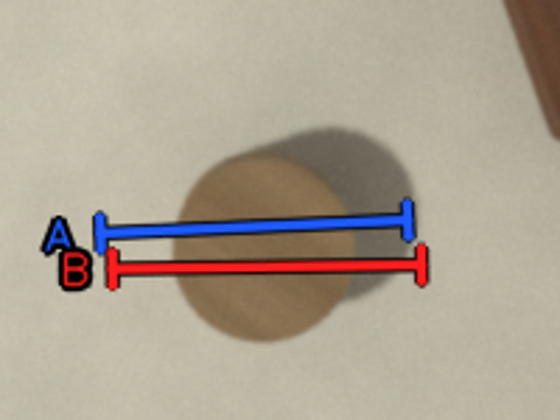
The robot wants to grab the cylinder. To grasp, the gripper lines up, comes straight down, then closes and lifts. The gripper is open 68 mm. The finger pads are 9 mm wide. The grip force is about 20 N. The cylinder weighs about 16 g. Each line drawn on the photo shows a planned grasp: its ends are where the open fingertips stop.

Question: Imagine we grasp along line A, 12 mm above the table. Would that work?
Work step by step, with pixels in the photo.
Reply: Open fingertips: [100, 233] and [407, 220]
Way in: clear.
The fingers overlap it by 9 mm from their tips.
Width at the pads: 38 mm
Once gripped, the pads press on it head-on.
Weight: about 16 g
Center of mass: [262, 243], 4 mm horizontally from the middle of where it's gripped
The pads can hold that.
Answer: Yes.
